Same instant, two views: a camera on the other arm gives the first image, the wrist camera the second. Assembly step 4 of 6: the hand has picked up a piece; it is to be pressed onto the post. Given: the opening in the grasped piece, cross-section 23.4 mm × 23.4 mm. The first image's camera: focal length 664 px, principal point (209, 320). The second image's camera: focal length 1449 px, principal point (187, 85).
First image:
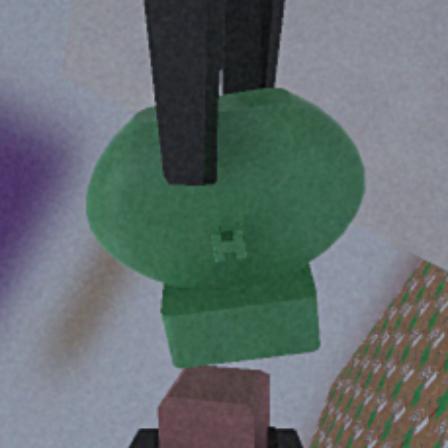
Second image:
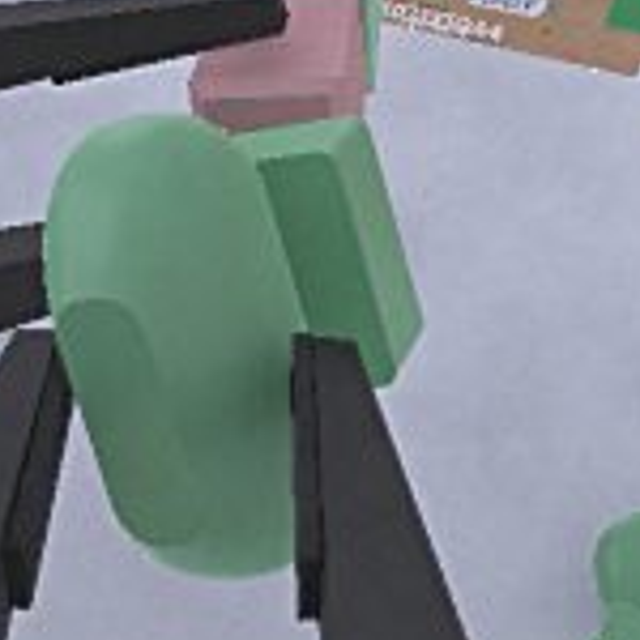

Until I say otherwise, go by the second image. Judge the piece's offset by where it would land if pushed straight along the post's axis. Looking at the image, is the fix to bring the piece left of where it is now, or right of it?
The fix is to bring it left.
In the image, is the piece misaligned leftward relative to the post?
No
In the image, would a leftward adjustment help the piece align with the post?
Yes
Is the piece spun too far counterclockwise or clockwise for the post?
Counterclockwise
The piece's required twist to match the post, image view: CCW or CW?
CW
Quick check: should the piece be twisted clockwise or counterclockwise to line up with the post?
clockwise
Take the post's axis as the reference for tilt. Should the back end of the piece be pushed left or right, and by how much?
Right, 15.2°
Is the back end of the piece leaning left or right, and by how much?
Left, 15.2°
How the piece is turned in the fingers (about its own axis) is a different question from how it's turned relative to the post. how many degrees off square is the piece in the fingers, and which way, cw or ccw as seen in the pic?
18.8° ccw
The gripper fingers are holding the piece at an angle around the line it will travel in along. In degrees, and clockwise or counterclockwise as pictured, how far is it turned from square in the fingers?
18.8 degrees, counterclockwise
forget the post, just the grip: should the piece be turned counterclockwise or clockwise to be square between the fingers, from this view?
clockwise
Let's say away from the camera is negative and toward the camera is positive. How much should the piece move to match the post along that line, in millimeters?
+5 mm
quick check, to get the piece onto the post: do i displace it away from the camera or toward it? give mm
toward the camera, 5 mm
